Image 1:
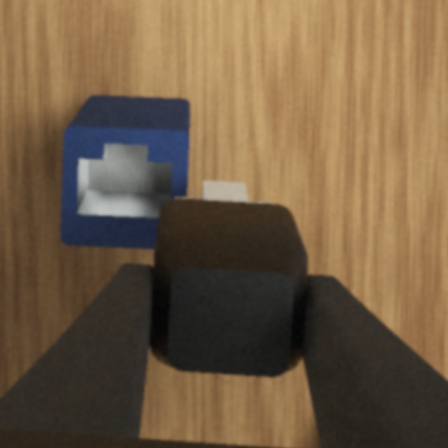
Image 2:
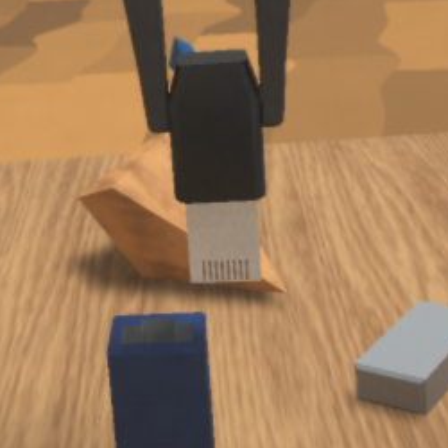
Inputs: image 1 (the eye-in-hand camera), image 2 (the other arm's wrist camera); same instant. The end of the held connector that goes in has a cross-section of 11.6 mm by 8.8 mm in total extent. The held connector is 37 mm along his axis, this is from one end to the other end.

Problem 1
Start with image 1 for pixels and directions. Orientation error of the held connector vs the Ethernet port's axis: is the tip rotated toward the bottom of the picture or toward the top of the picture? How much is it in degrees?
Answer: 0°
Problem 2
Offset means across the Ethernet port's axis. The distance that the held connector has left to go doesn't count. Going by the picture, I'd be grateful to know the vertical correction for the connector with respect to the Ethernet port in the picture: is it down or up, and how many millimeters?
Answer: Up, 2 mm
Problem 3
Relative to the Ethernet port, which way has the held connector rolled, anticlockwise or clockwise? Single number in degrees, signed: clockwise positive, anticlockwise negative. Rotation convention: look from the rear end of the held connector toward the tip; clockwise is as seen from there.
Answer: +1
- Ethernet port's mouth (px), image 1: x=124, y=188
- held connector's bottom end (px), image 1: x=221, y=225
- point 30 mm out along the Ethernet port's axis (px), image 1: x=107, y=245
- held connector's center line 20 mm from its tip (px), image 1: x=225, y=270
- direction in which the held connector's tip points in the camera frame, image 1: [0.05, -0.08, 1.00]
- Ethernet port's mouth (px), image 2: x=157, y=333
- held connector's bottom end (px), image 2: x=226, y=274
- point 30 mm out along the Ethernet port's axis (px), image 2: x=143, y=168
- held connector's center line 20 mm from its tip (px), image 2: x=218, y=161
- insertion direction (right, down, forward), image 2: [0.10, 0.96, 0.25]
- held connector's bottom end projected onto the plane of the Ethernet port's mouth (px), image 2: x=230, y=335
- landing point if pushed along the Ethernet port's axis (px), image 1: x=219, y=206
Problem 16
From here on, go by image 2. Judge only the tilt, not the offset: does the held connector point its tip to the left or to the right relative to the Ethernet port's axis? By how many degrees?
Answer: 0°
